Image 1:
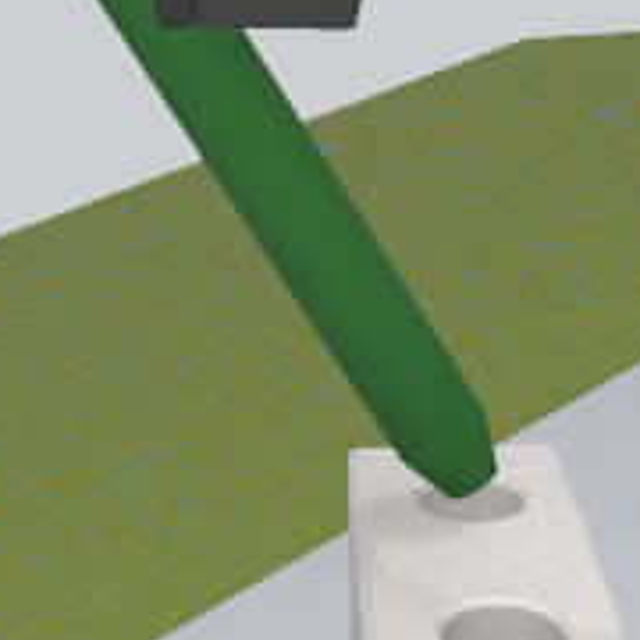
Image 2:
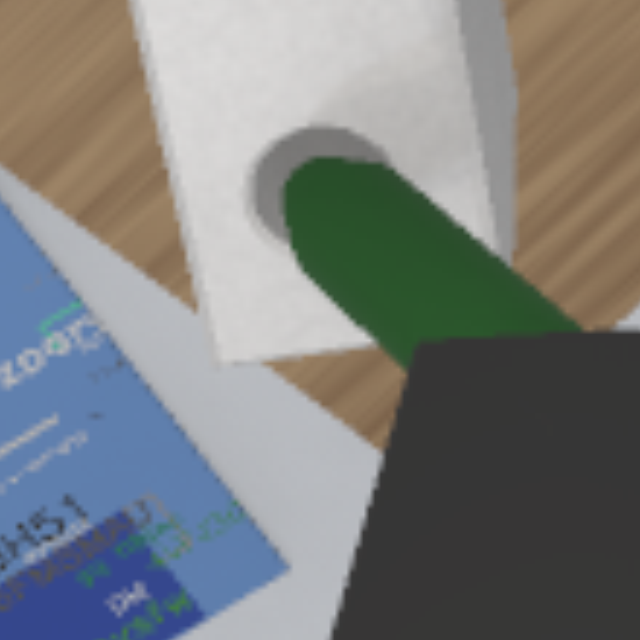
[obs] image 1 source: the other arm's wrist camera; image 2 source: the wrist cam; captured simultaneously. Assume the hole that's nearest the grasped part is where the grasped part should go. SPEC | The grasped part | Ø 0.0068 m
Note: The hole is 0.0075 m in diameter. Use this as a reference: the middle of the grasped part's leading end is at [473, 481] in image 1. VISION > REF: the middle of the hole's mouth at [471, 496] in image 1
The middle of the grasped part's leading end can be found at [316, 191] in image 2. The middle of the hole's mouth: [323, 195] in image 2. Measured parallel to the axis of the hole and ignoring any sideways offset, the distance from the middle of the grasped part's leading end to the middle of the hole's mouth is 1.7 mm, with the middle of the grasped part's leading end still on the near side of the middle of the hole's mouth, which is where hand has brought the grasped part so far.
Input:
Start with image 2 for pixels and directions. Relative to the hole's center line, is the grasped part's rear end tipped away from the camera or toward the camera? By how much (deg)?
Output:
toward, 7 degrees
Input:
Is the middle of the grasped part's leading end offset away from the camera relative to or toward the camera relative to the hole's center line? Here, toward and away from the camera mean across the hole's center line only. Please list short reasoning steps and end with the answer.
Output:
Image 2: leading end at [316, 191], hole at [323, 195]
Image 1: leading end at [473, 481], hole at [471, 496]
Let g be the gap along the axis, d the offset away from image 2's camera, and s the offset to the right in image 2
s ≈ -0.4 mm
In image 2 it looks -0.2 mm out along the axis: 0.51 g + 0.86 d = -0.2
In image 1 it looks 1.0 mm out along the axis: 0.91 g + 0.41 d + 0.08 s = 1.0
Solving: g = 1.7 mm, d = -1.2 mm
So: toward
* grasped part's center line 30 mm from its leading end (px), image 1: [237, 118]
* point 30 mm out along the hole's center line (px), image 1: [480, 73]
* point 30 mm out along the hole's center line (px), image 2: [265, 569]
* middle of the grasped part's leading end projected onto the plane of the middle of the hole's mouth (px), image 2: [319, 174]
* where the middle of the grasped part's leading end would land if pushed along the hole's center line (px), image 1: [472, 504]
